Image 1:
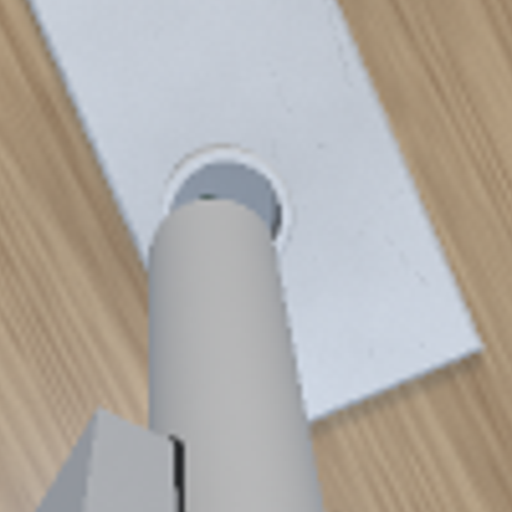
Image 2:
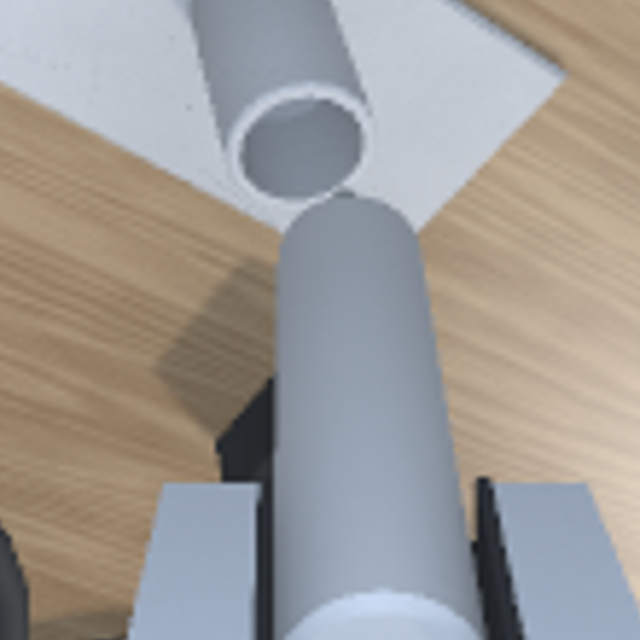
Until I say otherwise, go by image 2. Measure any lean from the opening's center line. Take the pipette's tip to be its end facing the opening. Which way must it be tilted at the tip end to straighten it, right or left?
left

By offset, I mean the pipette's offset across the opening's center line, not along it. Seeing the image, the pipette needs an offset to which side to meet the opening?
The left

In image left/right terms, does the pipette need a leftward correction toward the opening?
Yes

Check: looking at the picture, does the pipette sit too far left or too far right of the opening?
Too far right

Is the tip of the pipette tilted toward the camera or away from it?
away

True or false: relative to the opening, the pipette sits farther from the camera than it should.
True

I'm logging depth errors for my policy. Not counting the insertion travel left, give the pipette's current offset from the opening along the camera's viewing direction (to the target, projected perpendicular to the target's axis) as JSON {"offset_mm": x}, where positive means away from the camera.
{"offset_mm": 2}
